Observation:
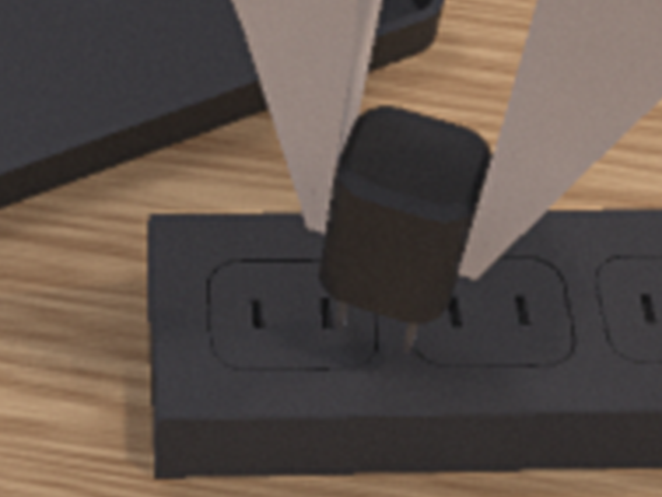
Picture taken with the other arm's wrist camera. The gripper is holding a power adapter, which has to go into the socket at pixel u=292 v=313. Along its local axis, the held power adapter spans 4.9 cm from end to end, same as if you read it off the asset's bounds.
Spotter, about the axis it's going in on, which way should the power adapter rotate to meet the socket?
Counterclockwise
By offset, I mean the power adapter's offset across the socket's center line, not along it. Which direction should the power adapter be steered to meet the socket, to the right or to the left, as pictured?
It should be steered to the left.
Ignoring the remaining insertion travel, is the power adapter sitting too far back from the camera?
No.
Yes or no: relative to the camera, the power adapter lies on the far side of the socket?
No
